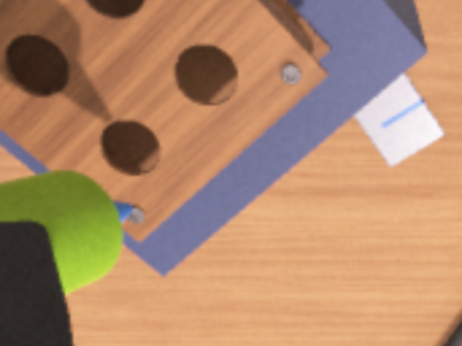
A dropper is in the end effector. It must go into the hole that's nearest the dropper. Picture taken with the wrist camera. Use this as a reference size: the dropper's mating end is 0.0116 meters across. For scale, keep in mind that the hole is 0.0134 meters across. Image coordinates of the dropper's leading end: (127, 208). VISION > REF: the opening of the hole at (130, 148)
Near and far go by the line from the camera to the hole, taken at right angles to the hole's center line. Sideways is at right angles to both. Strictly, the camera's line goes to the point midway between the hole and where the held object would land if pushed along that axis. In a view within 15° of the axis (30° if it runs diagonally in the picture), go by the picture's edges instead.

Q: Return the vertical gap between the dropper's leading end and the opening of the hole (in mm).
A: 20
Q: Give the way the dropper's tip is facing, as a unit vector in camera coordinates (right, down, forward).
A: [0.26, -0.24, 0.93]
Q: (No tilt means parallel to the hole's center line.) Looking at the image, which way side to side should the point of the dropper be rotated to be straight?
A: Left
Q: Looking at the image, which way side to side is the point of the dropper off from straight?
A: Right
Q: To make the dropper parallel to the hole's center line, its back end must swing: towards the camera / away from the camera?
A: Away
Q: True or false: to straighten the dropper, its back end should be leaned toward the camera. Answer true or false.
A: false
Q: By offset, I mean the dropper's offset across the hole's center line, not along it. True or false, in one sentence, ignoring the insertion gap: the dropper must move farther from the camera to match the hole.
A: False, it must not move farther from the camera.
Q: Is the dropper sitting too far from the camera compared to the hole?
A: Yes
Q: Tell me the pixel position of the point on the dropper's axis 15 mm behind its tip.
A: (82, 223)
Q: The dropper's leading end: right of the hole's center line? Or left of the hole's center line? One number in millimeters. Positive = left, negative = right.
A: -5
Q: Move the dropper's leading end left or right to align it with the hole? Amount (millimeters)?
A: 5 mm left
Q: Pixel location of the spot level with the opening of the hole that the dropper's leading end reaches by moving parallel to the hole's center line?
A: (149, 165)
